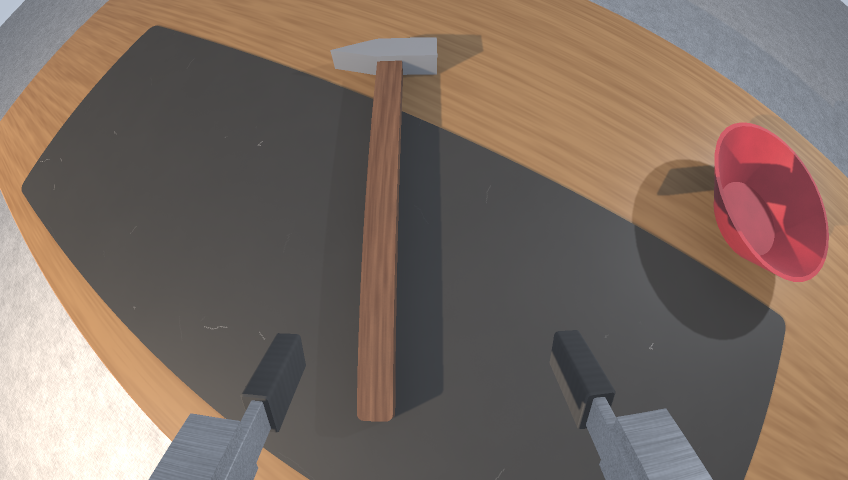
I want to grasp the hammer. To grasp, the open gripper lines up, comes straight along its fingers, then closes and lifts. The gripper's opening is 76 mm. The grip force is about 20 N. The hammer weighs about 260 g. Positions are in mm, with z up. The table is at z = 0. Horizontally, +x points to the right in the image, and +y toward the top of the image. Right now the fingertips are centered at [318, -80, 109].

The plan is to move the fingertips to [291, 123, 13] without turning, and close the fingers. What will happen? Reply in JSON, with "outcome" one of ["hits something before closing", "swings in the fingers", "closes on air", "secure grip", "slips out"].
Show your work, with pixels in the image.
Open fingertips: [340, 78] and [442, 74]
Their height above the table: 13 mm
Way in: clear.
The fingers overlap it by 7 mm from their tips.
Width at the pads: 18 mm
Once gripped, the pads press on it head-on.
Weight: about 260 g
Center of mass: [392, 76]
The pads can hold that.
Answer: {"outcome": "secure grip"}

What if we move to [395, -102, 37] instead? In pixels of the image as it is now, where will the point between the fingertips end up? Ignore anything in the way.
[586, 403]

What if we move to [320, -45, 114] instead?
[435, 237]

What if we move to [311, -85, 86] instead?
[409, 373]

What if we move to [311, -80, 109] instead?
[406, 352]

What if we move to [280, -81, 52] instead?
[341, 364]

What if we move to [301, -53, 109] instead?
[373, 266]

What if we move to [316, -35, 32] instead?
[424, 277]

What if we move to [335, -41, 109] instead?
[480, 230]
